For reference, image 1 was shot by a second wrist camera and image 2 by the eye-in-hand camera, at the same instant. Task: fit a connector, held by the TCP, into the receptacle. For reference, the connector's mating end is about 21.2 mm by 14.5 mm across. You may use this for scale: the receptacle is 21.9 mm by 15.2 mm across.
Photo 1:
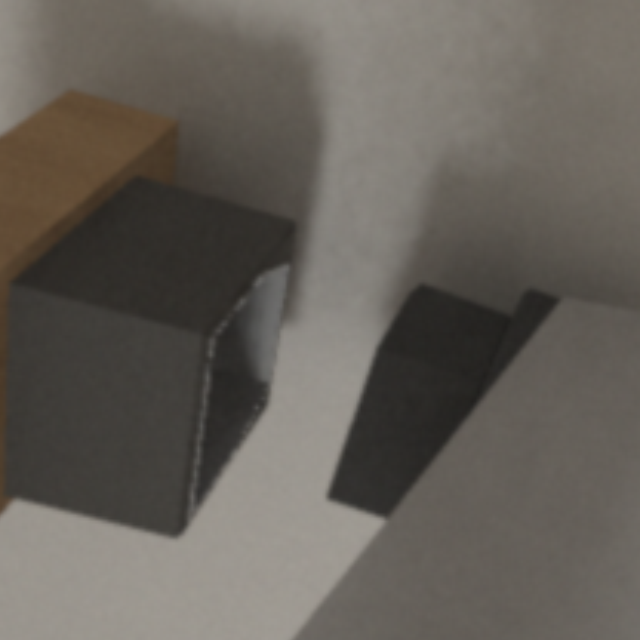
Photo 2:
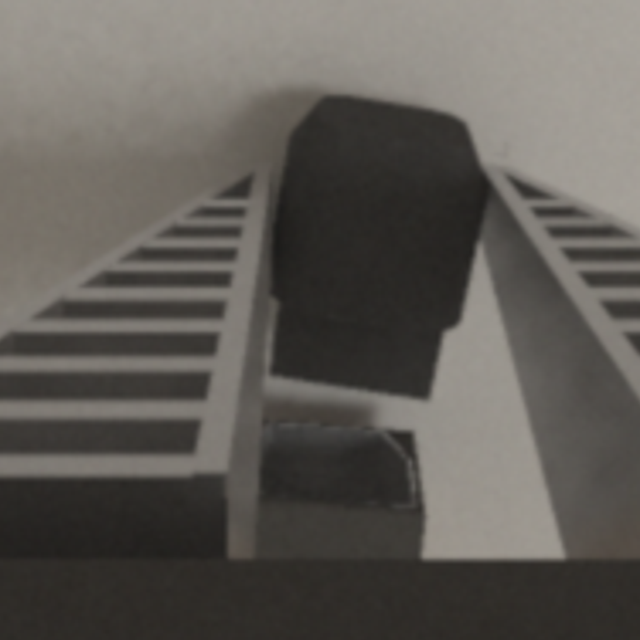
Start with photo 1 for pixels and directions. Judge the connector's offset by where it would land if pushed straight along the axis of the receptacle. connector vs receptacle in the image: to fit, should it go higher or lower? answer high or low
low

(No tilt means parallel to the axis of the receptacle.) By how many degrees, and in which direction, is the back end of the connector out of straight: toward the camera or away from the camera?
3°, away from the camera

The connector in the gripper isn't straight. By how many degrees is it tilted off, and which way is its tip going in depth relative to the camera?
3°, tip toward the camera

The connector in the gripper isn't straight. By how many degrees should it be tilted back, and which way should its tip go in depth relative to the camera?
3°, tip away from the camera

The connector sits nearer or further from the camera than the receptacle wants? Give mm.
Further, 6.1 mm.

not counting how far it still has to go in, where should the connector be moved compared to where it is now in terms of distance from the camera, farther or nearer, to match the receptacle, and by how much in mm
nearer, 6.1 mm

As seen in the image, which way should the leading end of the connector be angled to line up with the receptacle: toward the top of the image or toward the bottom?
bottom
